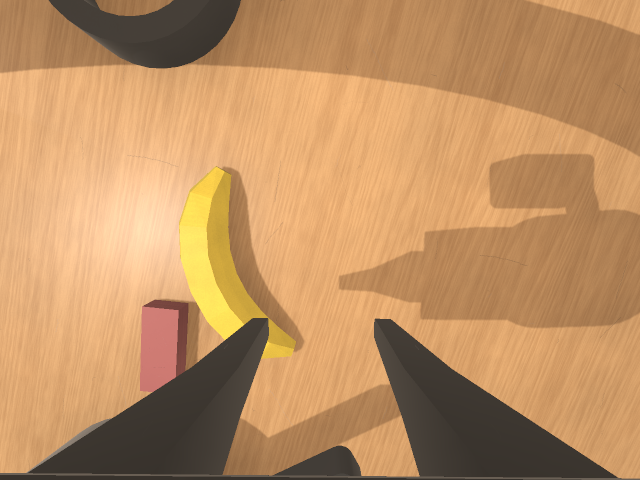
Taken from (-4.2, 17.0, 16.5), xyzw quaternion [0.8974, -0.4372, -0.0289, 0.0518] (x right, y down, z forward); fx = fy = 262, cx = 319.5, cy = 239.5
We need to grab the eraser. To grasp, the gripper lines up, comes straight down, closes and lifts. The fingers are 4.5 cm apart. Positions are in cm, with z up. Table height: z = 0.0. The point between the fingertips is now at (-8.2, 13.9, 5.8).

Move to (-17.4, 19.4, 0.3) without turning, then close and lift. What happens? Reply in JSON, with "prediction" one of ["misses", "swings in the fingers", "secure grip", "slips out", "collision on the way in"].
{"prediction": "secure grip"}

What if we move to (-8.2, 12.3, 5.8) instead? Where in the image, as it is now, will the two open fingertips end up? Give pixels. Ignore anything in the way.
(300, 350) and (404, 350)

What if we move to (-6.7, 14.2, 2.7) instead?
(293, 277) and (376, 278)

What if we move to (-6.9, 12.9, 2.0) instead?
(310, 291) and (389, 291)

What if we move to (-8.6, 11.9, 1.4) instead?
(306, 319) and (380, 319)

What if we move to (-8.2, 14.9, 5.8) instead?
(250, 313) and (356, 314)

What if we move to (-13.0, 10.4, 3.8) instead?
(276, 416) and (360, 417)

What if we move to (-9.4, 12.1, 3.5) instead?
(292, 345) and (377, 345)
